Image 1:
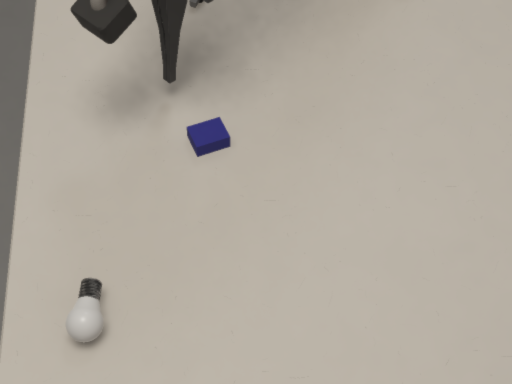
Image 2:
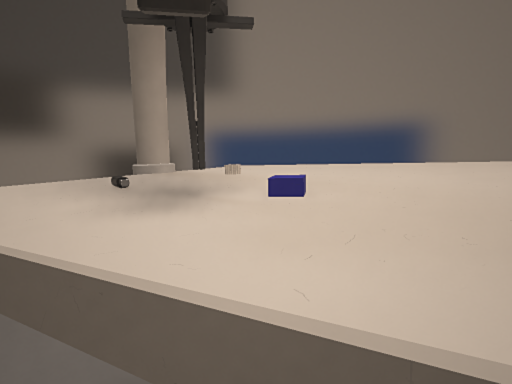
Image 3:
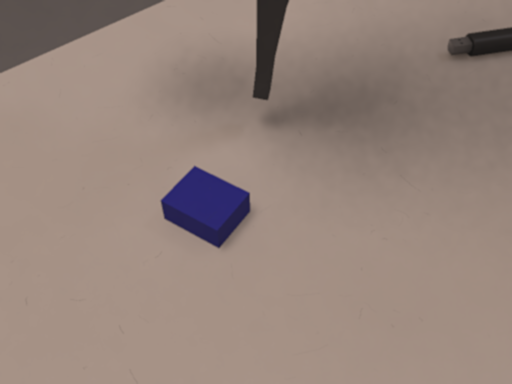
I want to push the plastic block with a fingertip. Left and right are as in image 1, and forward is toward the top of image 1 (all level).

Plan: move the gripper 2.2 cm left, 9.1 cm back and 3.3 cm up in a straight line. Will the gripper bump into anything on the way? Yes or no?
No
